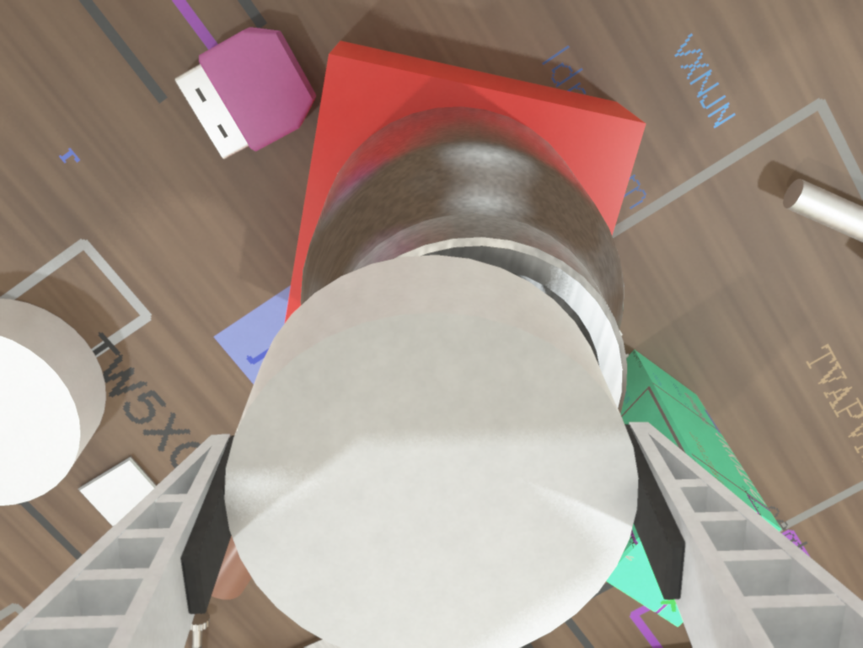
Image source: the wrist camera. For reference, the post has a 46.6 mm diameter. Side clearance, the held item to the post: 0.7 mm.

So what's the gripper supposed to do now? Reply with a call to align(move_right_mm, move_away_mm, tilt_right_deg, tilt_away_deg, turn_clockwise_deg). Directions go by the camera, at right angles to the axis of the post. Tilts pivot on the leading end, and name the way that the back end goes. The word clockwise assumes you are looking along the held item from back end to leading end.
align(6.8, -1.7, 0, 0, 0)
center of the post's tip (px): (473,388)
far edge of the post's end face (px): (481,513)
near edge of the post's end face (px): (463,246)
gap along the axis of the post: 6.2 mm
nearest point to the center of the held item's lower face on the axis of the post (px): (475,407)
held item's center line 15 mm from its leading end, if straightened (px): (431,478)
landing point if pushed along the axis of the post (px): (429,402)
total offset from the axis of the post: 7.0 mm
